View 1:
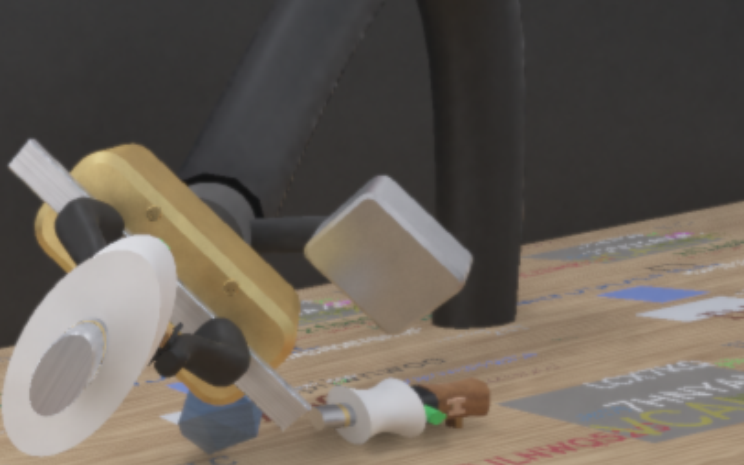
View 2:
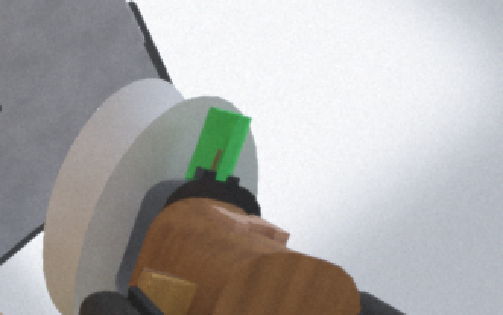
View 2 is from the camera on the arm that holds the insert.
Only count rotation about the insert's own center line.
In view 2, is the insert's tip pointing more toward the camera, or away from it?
Away
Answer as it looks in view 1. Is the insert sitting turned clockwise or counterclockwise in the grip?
Counterclockwise
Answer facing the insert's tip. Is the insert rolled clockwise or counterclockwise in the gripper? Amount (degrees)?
Counterclockwise, 14°
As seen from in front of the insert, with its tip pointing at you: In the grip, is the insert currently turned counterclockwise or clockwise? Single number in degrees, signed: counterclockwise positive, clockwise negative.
14
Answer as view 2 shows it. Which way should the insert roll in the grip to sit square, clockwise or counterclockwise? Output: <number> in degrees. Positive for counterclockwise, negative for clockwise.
14
